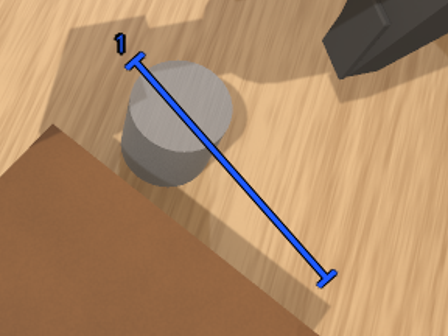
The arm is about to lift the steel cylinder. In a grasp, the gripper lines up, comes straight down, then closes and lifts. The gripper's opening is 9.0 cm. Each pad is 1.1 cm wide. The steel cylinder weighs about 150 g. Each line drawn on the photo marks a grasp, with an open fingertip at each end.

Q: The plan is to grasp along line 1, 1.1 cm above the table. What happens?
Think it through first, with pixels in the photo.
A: Open fingertips: (135, 60) and (326, 278)
Way in: clear.
The fingers overlap it by 1.7 cm from their tips.
Width at the pads: 2.9 cm
Once gripped, the pads press on it about 5° from head-on.
Weight: about 150 g
Center of mass: (172, 126), 0.7 cm horizontally from the middle of where it's gripped
The pads can hold that.
Answer: It's held firmly, and lifts cleanly.
